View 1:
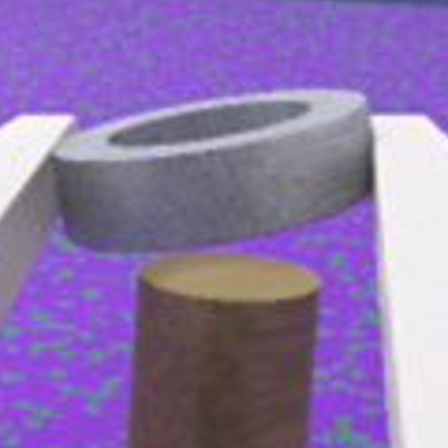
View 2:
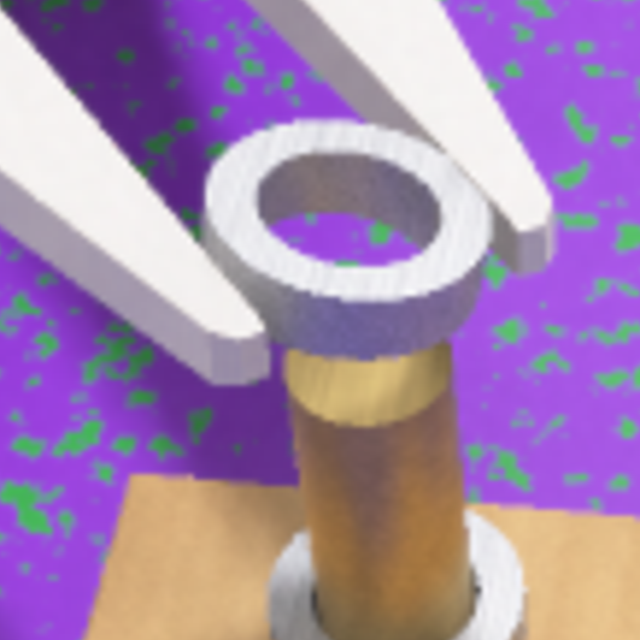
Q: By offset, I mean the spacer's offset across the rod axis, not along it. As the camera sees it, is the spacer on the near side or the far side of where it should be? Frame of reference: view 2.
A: the far side

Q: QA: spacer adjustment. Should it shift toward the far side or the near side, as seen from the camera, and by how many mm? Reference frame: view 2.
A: Near side, 4.5 mm

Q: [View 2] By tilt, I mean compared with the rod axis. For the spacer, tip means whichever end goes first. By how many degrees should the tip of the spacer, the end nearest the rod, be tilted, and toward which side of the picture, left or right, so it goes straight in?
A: 12° to the right

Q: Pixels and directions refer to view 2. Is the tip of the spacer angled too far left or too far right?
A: Too far left

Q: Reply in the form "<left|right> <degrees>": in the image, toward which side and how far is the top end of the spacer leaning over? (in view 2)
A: right 12

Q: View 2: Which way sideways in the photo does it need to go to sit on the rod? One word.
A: right

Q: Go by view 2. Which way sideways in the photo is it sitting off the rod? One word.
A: left

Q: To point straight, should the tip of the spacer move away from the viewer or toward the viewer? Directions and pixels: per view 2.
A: away
